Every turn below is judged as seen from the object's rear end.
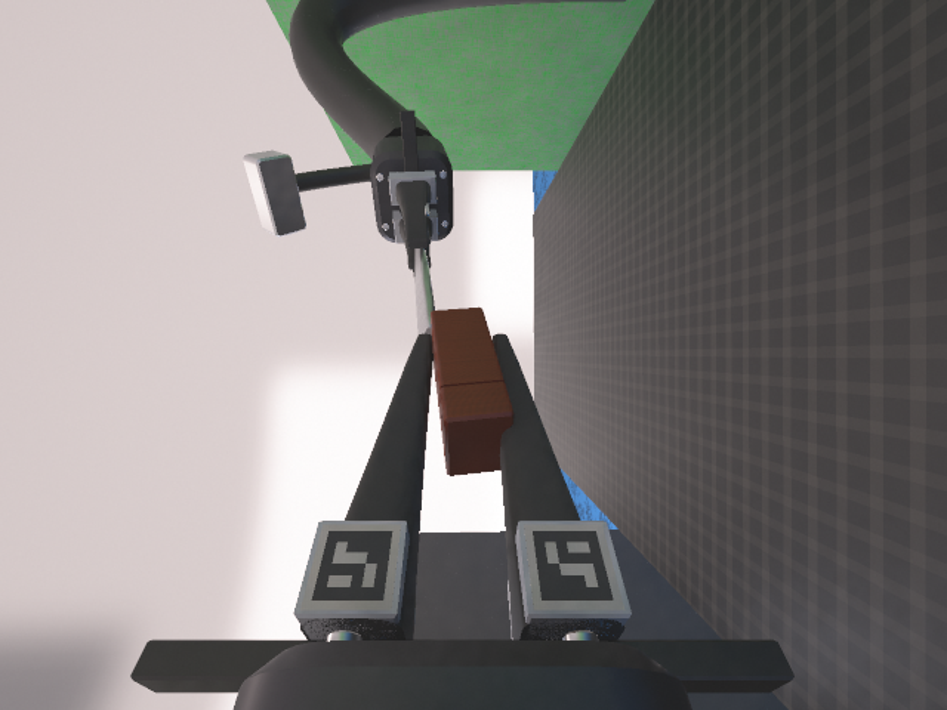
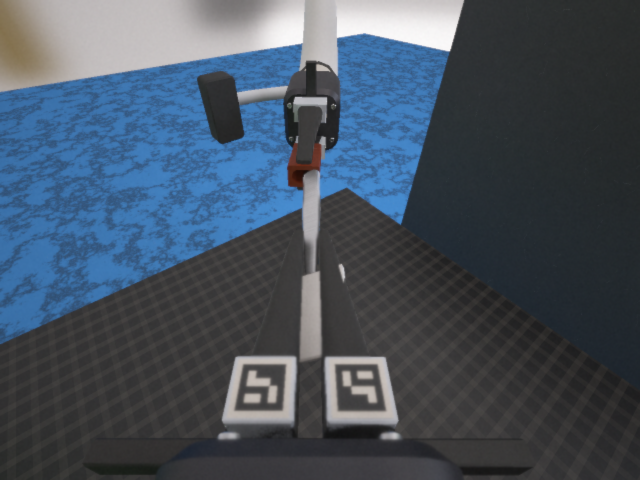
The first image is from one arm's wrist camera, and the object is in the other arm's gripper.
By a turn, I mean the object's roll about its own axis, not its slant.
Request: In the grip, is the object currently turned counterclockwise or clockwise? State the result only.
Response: Counterclockwise
